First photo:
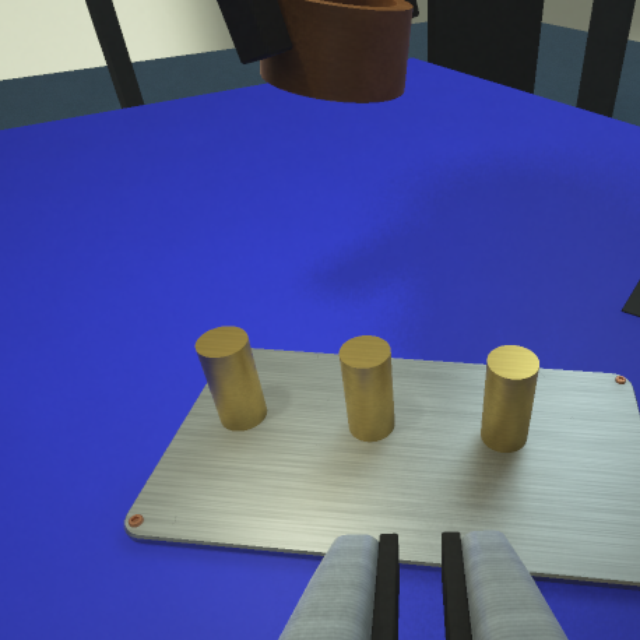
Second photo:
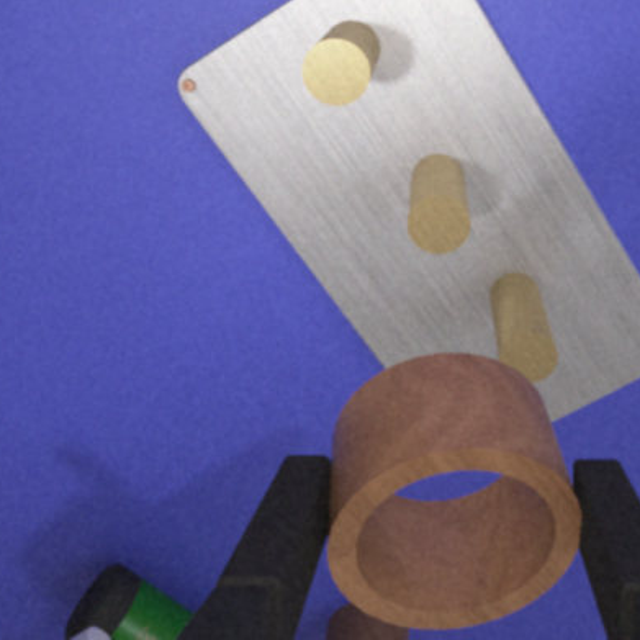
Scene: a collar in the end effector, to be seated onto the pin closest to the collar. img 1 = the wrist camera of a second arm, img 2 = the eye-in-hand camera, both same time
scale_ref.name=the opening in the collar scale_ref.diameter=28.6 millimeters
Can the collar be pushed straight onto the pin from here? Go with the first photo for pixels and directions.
Not yet. Swing the collar's back end 8° to the left, pivoting on its leading end. Then push it straight on.

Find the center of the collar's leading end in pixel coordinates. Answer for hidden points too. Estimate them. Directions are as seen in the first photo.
(334, 81)

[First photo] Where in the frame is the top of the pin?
(364, 351)

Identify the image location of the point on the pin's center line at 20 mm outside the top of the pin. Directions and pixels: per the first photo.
(360, 305)

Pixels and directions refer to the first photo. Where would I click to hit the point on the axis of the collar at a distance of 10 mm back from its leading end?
(335, 38)

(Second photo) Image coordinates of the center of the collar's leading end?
(441, 439)

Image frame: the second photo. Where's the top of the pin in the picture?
(438, 225)

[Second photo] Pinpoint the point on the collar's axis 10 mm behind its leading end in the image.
(449, 489)

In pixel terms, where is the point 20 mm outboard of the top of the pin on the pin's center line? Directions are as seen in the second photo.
(439, 257)

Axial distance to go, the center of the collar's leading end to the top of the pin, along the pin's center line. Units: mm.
89.9 mm

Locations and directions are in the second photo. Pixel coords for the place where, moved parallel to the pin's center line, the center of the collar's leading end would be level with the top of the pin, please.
(438, 220)

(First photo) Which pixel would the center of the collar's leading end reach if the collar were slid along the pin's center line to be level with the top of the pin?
(361, 349)

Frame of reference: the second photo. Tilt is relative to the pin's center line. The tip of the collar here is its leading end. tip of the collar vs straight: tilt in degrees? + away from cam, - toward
-5°

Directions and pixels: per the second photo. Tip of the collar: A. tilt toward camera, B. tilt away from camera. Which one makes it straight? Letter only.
B
